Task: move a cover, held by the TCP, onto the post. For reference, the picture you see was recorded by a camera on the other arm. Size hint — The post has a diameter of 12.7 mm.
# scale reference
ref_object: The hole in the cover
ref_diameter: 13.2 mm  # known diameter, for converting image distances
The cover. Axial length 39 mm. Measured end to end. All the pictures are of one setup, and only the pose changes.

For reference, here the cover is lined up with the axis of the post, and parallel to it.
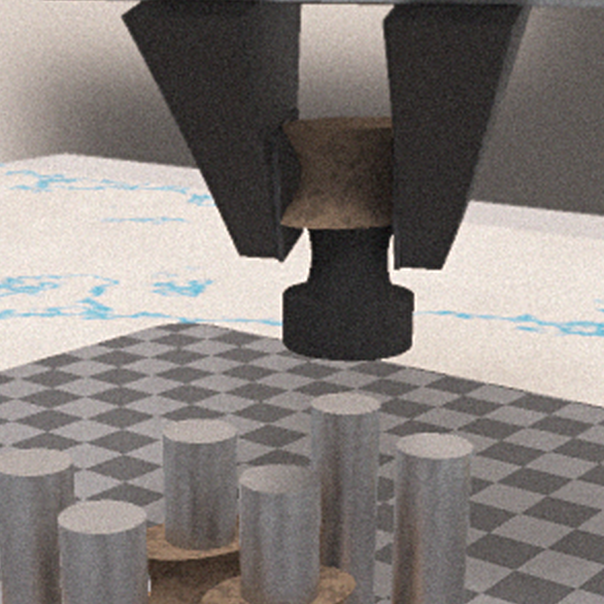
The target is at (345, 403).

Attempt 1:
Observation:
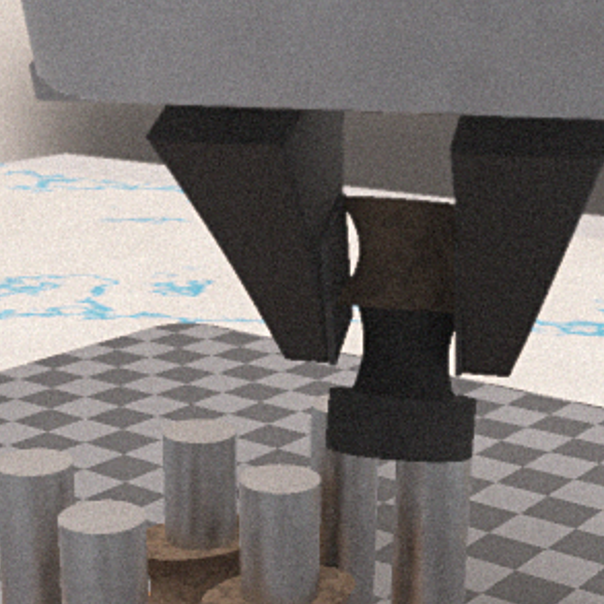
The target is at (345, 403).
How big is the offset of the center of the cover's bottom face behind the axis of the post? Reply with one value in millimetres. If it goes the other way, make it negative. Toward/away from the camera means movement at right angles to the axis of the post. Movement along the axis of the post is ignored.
-32.9
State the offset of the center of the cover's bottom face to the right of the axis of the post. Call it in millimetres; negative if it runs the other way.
9.1
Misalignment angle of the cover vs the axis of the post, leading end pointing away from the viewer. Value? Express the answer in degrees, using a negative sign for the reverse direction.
-13
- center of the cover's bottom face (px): (398, 452)
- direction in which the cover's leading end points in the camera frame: [-0.07, 0.99, 0.12]
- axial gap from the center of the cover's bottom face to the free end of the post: 2.8 mm

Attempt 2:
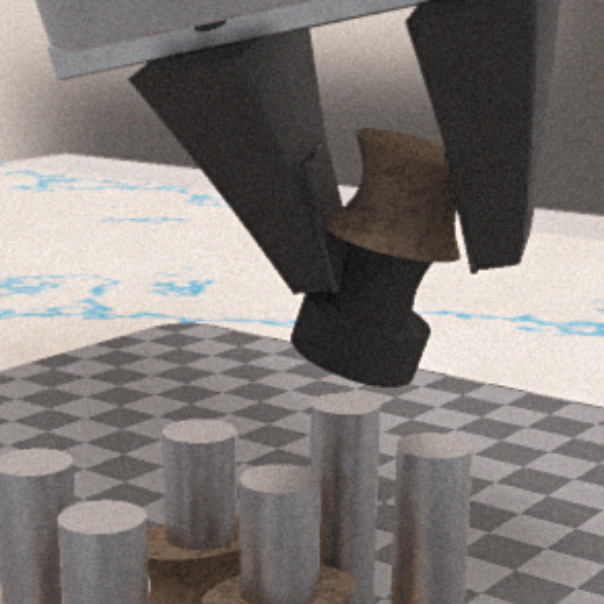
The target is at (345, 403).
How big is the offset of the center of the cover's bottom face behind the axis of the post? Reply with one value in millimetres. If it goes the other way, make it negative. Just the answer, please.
-2.1
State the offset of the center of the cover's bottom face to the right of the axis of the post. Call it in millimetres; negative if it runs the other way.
0.9
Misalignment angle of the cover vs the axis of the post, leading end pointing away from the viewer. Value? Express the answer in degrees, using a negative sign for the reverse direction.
5
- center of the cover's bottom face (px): (351, 357)
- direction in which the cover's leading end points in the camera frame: [-0.30, 0.86, 0.41]
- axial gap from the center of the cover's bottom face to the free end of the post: 9.3 mm

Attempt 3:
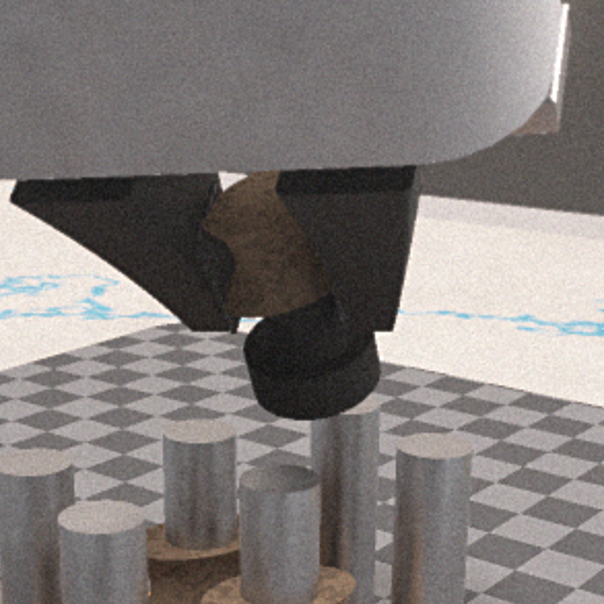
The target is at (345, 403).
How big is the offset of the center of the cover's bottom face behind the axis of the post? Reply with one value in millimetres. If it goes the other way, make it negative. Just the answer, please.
-1.6
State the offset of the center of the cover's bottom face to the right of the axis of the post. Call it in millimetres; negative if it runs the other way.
-5.3
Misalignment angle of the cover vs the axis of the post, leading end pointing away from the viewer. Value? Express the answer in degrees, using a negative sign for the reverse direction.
22
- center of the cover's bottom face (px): (317, 379)
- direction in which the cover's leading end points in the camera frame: [0.19, 0.74, 0.65]
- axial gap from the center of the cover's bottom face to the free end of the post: 5.0 mm
